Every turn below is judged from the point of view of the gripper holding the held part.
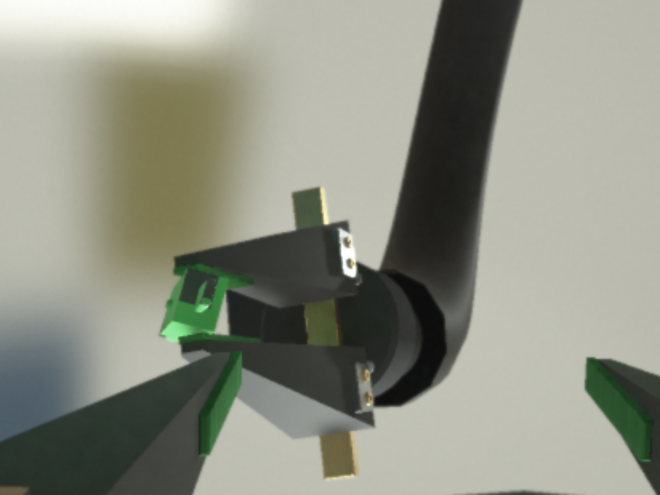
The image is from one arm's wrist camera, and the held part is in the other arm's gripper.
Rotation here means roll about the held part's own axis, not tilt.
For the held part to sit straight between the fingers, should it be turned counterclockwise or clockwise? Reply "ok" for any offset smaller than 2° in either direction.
clockwise
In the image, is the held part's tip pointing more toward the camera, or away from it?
toward
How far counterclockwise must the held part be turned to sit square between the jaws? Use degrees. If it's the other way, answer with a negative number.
-20
